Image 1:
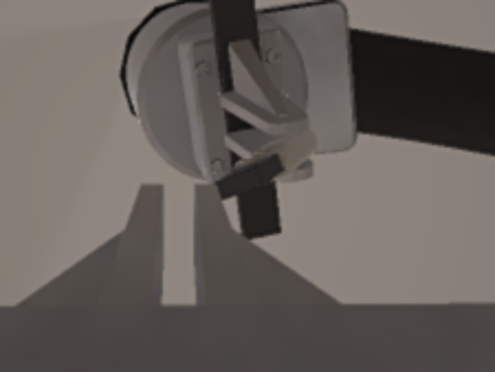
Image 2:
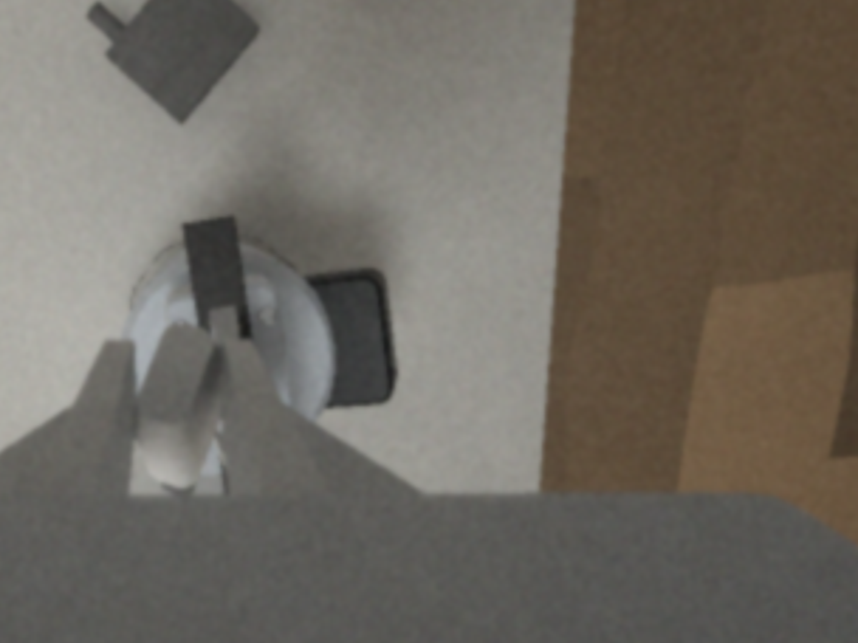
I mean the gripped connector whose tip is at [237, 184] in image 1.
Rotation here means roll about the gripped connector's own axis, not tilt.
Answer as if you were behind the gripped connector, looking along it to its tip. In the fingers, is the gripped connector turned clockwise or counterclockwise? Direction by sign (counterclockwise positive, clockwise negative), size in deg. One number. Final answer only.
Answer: -20
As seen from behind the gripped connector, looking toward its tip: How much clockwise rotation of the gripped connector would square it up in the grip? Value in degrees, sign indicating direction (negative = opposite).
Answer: -20
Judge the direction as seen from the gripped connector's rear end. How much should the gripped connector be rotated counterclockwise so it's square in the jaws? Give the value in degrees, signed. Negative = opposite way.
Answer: 20
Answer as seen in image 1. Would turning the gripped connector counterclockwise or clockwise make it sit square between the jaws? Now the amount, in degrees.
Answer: clockwise, 20°
